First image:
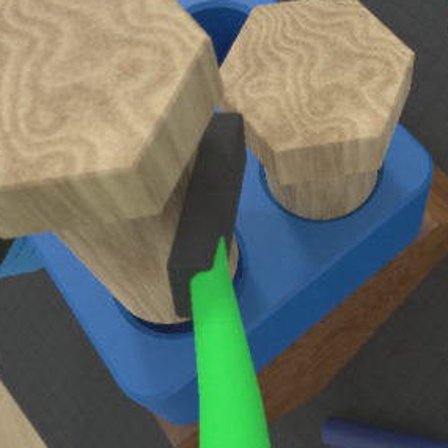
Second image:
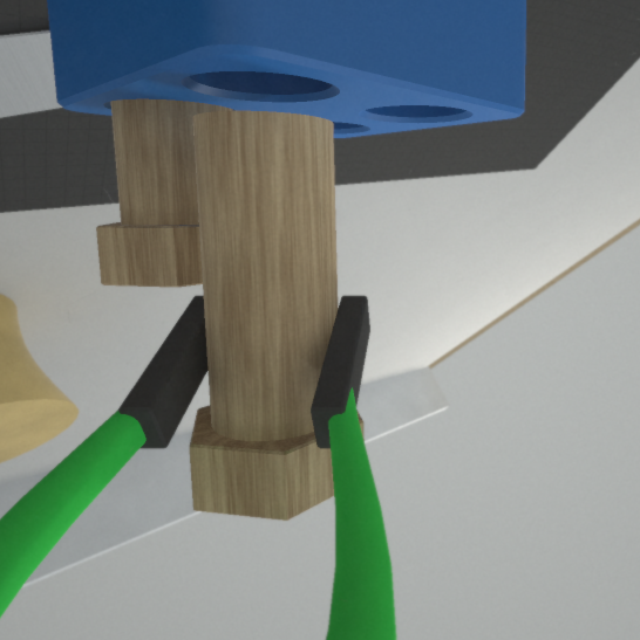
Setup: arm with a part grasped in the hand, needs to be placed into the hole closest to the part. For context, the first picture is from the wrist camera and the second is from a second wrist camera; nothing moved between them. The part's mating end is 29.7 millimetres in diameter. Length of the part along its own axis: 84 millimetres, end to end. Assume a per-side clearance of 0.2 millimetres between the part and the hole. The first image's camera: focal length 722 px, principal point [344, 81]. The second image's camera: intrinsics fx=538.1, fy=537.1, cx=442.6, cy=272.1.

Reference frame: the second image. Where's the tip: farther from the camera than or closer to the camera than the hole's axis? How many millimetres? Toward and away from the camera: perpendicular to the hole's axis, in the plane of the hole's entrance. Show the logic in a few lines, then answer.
The second image: tip at [265, 121], hole at [264, 88]
The first image: tip at [174, 258], hole at [180, 268]
Let g be the gap along the axis, d the offset away from the second image's camera, and s the offset to the right in the second image
s ≈ 0.0 mm
In the second image it looks 7.0 mm out along the axis: 0.98 g + 0.19 d = 7.0
In the first image it looks 0.1 mm across the axis (right is positive): 0.81 d - 0.58 s = 0.1
Solving: g = 7.1 mm, d = 0.1 mm
Final answer: 0.1 mm farther
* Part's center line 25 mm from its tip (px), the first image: [150, 219]
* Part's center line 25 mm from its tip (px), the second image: [270, 233]
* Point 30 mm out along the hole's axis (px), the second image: [270, 224]
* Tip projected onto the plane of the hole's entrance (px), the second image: [263, 89]
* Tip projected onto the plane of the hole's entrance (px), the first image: [180, 268]
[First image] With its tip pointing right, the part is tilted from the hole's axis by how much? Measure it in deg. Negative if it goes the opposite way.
0
